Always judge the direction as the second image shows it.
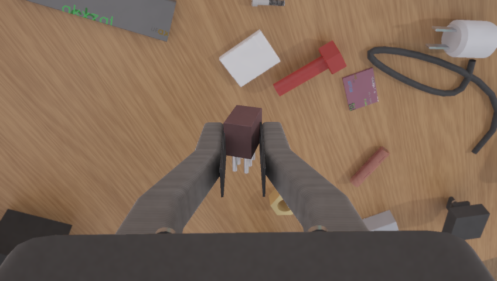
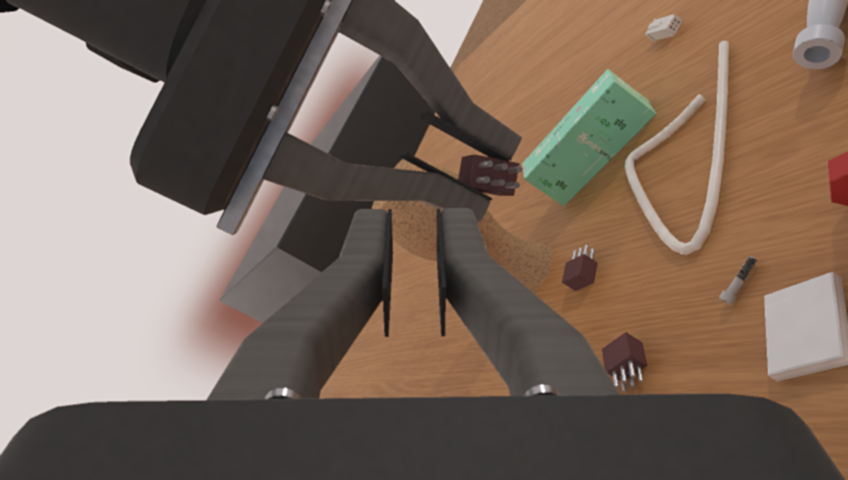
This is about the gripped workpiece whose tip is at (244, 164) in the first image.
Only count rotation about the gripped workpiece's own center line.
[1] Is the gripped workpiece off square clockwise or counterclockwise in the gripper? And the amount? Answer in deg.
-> 17 degrees counterclockwise
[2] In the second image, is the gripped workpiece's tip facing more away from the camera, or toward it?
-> toward
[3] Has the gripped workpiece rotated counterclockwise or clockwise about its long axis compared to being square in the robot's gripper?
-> counterclockwise
